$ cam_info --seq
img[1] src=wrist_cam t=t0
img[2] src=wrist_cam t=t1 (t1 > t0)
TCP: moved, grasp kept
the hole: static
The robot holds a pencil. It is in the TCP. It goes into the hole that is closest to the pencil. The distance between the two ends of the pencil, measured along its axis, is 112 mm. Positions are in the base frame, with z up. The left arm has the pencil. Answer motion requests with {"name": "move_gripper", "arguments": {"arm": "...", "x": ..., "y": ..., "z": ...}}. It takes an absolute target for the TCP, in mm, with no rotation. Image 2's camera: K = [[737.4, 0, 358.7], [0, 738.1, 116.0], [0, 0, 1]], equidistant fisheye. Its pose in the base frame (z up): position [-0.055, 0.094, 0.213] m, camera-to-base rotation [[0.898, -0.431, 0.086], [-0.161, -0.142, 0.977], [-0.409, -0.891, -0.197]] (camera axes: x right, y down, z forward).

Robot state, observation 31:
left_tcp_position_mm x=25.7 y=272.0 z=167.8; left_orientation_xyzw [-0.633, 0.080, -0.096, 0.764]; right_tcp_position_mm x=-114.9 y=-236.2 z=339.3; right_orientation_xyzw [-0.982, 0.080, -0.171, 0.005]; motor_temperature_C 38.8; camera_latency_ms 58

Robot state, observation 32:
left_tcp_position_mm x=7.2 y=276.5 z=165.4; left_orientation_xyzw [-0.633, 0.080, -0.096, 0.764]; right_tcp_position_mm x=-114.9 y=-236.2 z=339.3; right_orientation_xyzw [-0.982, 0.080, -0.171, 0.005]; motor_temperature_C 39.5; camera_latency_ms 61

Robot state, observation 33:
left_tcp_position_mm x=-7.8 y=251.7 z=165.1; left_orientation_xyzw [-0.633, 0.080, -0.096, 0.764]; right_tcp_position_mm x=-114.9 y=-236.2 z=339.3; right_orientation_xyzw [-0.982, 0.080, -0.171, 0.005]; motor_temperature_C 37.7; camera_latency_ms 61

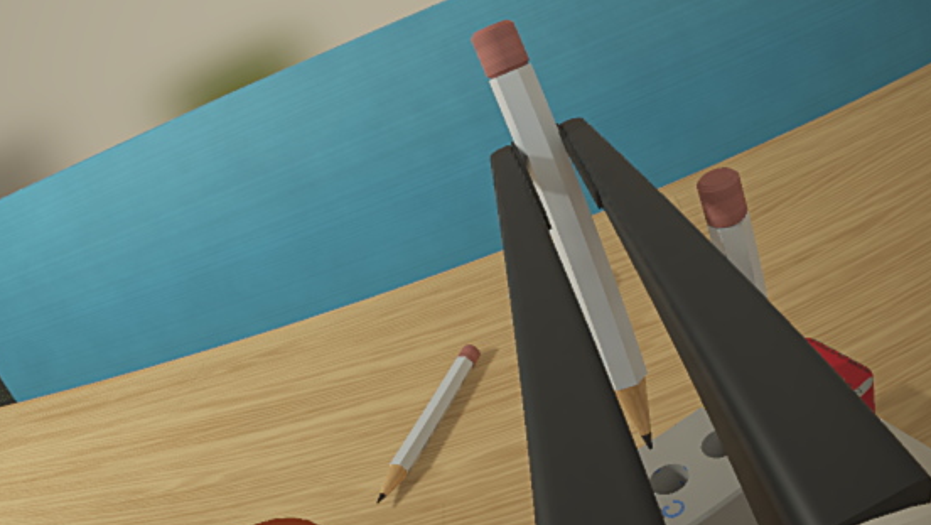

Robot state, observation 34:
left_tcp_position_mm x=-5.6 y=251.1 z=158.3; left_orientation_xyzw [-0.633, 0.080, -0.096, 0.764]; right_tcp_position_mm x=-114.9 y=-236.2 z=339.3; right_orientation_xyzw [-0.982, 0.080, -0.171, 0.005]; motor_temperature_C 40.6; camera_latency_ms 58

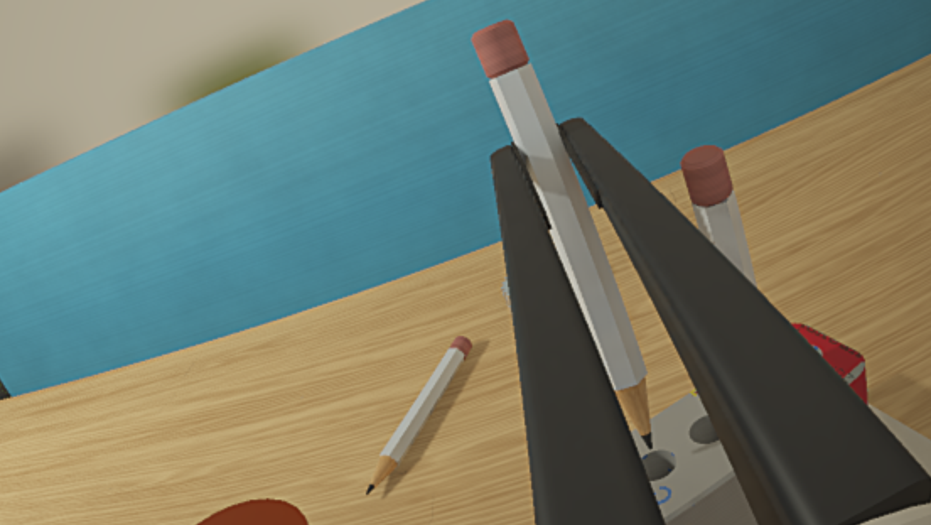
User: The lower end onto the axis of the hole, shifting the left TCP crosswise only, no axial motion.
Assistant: {"name": "move_gripper", "arguments": {"arm": "left", "x": -5.7, "y": 250.9, "z": 158.3}}

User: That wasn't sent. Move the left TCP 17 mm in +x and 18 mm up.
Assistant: {"name": "move_gripper", "arguments": {"arm": "left", "x": 11.4, "y": 251.1, "z": 176.3}}
